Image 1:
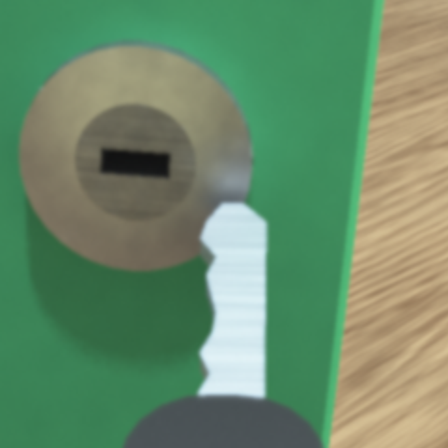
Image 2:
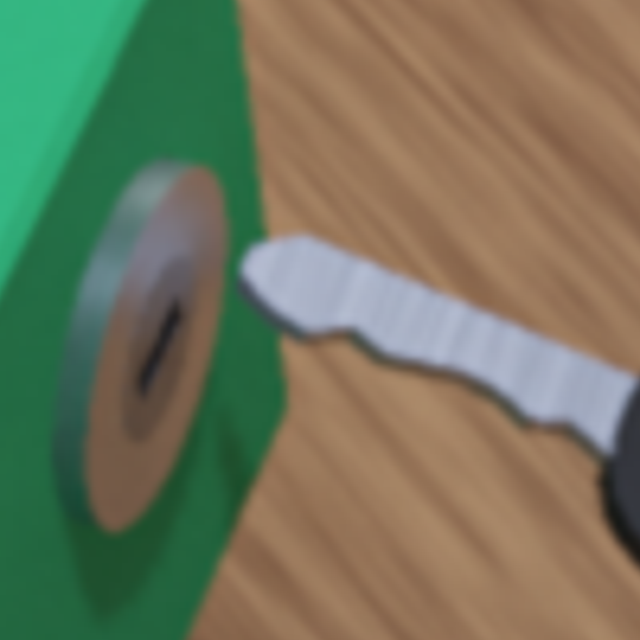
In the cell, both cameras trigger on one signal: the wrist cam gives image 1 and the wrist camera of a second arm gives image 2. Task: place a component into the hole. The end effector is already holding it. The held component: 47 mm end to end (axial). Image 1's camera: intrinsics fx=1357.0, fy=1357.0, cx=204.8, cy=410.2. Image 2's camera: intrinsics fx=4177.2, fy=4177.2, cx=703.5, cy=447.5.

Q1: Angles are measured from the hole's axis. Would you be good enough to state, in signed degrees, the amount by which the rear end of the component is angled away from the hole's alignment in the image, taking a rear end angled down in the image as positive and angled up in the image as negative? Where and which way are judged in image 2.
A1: +9°
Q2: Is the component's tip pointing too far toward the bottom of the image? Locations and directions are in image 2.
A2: No
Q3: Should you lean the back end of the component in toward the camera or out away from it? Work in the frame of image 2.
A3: toward
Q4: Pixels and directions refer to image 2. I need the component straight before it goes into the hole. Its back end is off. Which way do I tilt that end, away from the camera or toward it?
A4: Toward the camera.
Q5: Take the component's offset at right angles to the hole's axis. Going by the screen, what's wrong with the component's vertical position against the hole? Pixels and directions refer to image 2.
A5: It's high
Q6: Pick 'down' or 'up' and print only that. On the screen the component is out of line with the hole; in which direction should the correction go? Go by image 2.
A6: down
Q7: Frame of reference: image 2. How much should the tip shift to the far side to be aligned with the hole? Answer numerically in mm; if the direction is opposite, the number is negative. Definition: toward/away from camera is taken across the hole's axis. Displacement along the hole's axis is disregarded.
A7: -9.4
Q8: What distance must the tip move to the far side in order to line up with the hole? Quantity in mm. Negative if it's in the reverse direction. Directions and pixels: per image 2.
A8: -9.4
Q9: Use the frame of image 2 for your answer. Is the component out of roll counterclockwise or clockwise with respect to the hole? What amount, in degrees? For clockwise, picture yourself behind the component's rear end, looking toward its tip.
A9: counterclockwise, 3°
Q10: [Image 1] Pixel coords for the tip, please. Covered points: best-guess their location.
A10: (233, 212)
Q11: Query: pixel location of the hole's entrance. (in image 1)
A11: (135, 163)
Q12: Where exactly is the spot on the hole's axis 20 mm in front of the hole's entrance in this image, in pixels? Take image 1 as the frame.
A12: (115, 234)
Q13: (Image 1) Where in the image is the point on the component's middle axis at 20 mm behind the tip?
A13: (228, 345)
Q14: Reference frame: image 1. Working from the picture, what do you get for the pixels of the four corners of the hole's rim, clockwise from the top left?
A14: (100, 147), (170, 152), (169, 178), (100, 173)
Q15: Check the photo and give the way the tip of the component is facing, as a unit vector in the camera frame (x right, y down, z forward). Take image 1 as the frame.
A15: [0.04, -0.75, 0.66]
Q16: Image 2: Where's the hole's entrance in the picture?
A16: (159, 349)
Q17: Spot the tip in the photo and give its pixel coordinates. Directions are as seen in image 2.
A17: (242, 267)
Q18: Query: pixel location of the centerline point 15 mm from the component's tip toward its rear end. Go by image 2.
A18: (442, 352)
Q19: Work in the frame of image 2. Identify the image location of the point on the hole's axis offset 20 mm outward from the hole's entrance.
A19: (442, 421)
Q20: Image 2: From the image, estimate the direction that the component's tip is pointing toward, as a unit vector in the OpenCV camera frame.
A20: [-0.91, -0.39, -0.13]
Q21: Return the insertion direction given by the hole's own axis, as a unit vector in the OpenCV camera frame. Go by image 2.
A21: [-0.96, -0.24, 0.16]
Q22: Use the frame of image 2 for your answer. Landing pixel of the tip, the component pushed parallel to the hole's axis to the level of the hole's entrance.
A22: (221, 262)
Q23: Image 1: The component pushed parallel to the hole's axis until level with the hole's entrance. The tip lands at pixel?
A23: (233, 207)
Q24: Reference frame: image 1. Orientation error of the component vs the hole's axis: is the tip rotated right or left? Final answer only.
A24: left
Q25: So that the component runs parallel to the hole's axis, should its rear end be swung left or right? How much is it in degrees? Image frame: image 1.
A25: left, 4°
